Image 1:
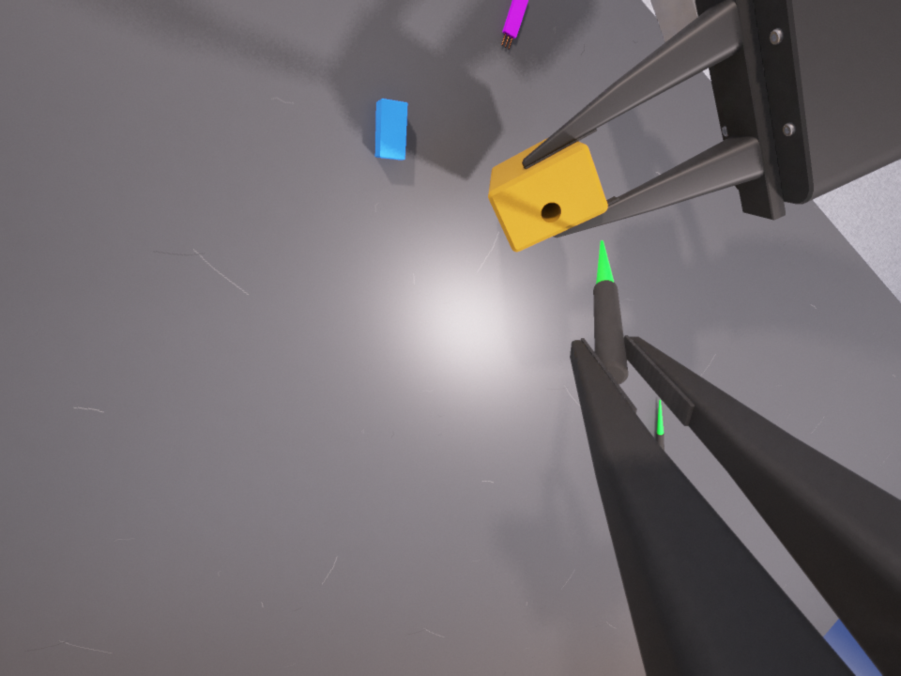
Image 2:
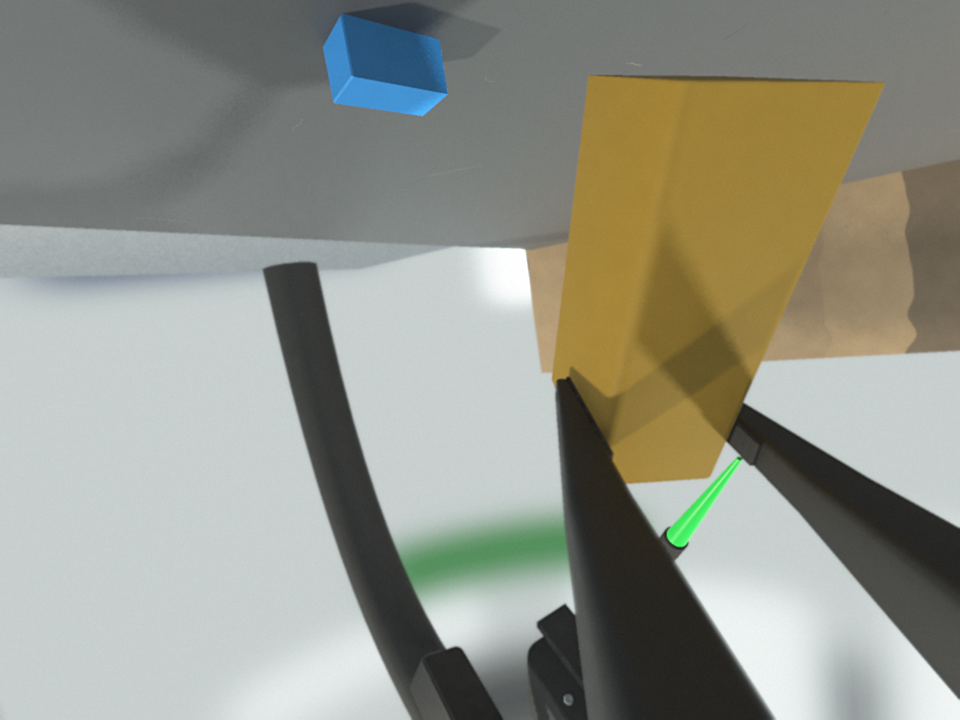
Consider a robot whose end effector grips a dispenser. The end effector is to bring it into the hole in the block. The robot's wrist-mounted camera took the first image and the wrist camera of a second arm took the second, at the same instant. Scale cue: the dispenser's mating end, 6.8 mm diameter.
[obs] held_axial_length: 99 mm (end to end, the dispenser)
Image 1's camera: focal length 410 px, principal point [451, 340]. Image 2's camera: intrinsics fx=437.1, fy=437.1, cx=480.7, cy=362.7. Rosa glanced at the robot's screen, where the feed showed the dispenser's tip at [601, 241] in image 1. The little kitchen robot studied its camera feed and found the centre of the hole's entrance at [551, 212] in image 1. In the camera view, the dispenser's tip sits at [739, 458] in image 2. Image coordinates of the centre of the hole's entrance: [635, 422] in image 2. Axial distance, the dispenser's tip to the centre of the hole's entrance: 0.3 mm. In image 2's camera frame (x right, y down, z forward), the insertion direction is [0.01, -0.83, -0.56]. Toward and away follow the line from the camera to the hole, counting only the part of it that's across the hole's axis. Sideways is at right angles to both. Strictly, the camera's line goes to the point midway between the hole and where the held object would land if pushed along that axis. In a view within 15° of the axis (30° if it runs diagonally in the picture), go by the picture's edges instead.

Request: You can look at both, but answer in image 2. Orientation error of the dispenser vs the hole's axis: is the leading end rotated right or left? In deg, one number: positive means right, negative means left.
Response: 7

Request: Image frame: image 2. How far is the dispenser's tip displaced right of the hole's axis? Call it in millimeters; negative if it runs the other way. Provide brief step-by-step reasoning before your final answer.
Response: Leading end at [739, 458], hole at [635, 422]
Gap along the axis ≈ 0.3 mm
Pushed straight in, it lands at [739, 457]
Its miss has a component of 110.1 px right
Scale that way ≈ 4.04 px/mm
Offset = 110.1 / 4.04 = 27.3 mm
=> 27.3

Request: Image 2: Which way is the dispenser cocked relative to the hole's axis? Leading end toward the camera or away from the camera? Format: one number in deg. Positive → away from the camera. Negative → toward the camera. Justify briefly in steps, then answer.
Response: Leading end at [739, 458]
50 mm back along its center line: [675, 539]
If it were straight, that would be at [687, 565]
The difference has a component of 16.8 px away from the camera
At about 2.38 px/mm, that's 16.8 / 2.38 = 7.1 mm
Its tail end leans asin(7.1 / 50) = 8° that way, so its leading end points toward the camera
=> -8
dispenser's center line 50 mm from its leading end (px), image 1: [605, 291]
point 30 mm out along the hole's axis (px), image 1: [559, 230]
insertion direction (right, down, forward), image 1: [0.10, -0.50, 0.86]
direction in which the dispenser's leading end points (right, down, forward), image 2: [0.03, -0.71, -0.70]
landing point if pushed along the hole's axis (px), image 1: [601, 241]

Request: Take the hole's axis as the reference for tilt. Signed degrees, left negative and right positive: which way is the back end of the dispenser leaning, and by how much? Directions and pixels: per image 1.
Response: -9°

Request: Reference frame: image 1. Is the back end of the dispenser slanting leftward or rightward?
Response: It slants leftward.
